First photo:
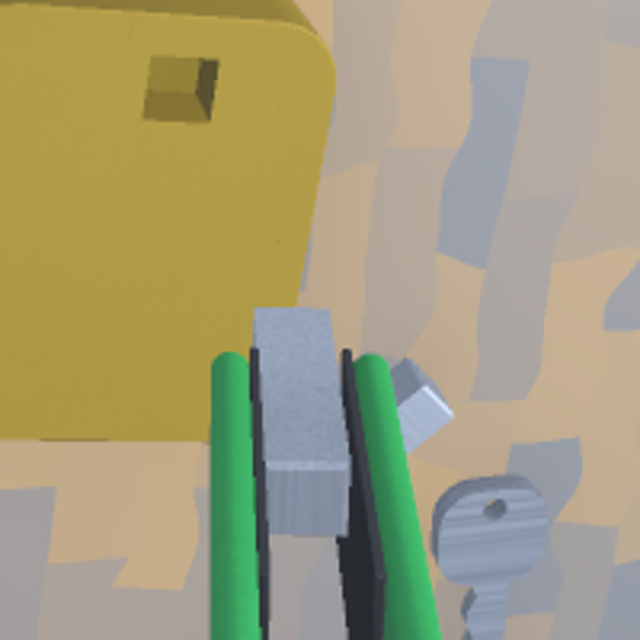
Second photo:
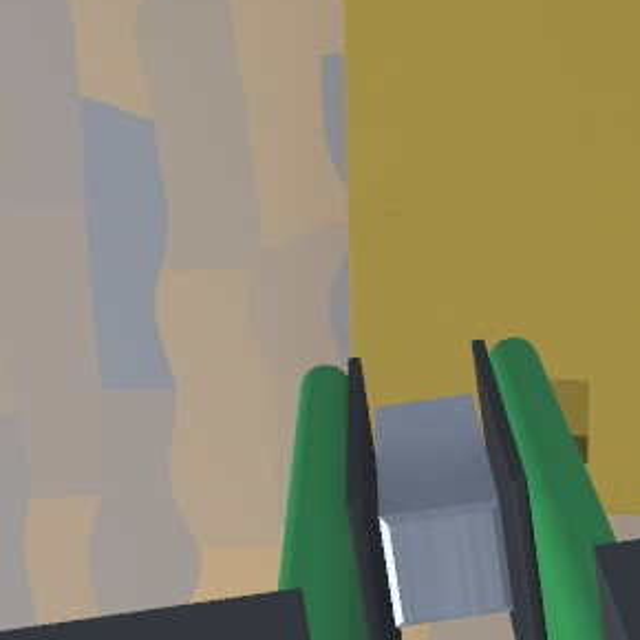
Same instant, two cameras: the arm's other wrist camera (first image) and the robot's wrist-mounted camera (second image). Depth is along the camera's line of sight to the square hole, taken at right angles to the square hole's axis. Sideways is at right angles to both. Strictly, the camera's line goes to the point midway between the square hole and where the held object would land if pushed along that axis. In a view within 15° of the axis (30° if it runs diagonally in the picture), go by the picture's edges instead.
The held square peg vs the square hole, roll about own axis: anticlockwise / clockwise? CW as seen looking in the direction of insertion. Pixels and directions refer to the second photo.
anticlockwise

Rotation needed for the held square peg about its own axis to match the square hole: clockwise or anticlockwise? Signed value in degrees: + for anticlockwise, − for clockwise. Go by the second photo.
-7

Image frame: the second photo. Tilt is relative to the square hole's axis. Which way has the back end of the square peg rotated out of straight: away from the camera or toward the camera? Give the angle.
Toward the camera, 4°

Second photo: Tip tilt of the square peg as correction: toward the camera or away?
As correction, the tip should be tilted 4° toward the camera.

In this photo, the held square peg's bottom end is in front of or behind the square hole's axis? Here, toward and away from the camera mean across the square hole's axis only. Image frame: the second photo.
in front

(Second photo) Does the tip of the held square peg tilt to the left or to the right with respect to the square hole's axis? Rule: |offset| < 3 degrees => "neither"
left

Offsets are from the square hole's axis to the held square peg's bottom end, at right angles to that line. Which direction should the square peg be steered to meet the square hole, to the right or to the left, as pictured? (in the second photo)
It should be steered to the right.

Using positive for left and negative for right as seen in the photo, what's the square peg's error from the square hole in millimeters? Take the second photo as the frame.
+8.9 mm
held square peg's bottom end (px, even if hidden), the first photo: (290, 337)
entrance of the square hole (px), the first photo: (180, 89)
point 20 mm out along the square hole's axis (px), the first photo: (210, 157)
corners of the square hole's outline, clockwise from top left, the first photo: (150, 55), (219, 59), (209, 123), (141, 120)
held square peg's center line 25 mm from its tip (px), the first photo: (303, 481)
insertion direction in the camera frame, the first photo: [-0.17, -0.34, 0.92]
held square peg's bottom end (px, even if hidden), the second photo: (429, 445)
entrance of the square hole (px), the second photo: (545, 420)
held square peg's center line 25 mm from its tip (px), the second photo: (445, 551)
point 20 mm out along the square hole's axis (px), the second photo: (526, 478)
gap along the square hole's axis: 0.0429 m
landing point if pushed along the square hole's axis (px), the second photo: (492, 326)
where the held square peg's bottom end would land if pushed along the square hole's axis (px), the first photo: (212, 162)

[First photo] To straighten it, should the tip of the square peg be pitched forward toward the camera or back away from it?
The tip should be pitched forward toward the camera.

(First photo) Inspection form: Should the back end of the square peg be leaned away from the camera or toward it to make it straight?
The back end should be leaned 5° away from the camera.

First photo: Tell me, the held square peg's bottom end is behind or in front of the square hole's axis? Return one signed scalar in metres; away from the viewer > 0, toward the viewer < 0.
0.0115

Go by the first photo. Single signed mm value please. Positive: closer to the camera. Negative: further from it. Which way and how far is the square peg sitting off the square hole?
-11.5
